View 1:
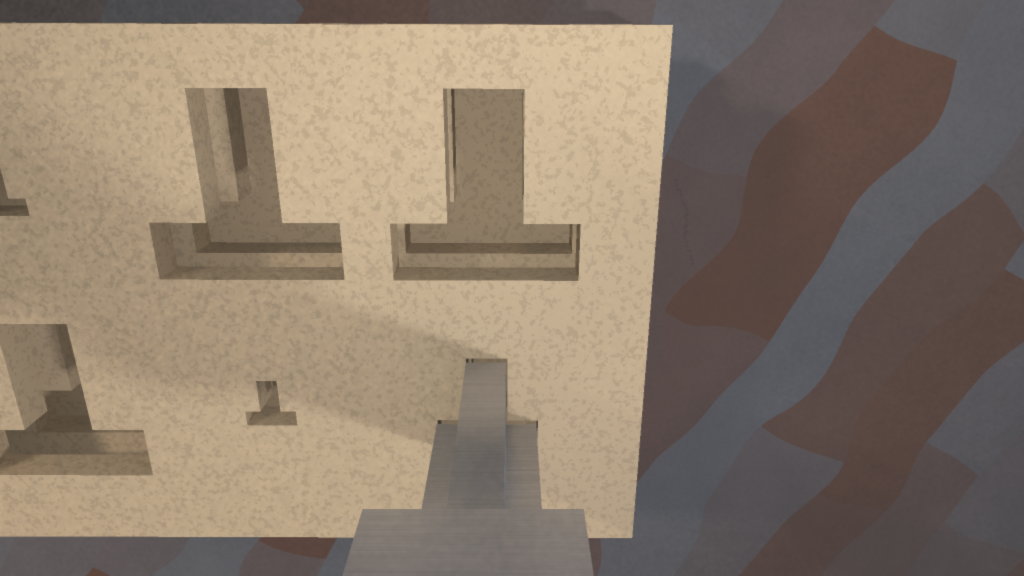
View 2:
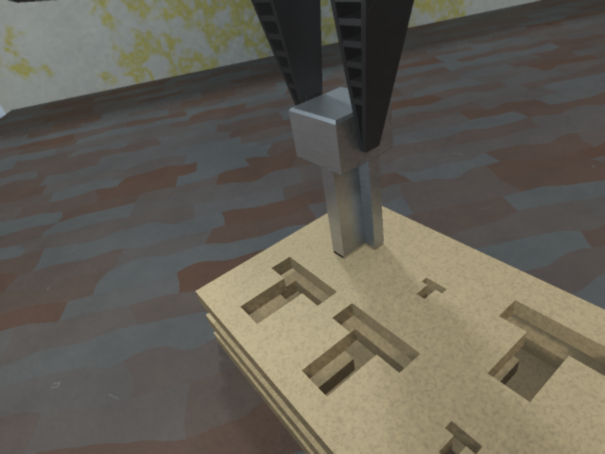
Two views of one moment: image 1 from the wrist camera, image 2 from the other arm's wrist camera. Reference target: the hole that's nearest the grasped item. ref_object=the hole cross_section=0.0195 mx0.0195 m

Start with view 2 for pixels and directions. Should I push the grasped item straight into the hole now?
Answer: Yes. It's lined up and straight, so guide it straight in.
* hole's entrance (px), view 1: [487, 404]
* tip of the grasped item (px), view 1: [486, 404]
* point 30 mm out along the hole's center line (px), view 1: [480, 505]
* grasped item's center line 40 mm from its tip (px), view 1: [477, 553]
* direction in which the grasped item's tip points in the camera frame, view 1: [0.00, -0.36, 0.93]
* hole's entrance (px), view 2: [354, 245]
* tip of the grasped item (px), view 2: [354, 245]
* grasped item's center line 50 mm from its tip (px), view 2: [343, 145]
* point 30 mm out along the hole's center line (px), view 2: [348, 189]
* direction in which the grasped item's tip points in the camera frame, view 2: [0.16, 0.80, 0.57]
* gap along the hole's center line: 0 mm
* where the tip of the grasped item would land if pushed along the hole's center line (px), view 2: [354, 245]
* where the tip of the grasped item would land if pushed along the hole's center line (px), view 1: [486, 404]
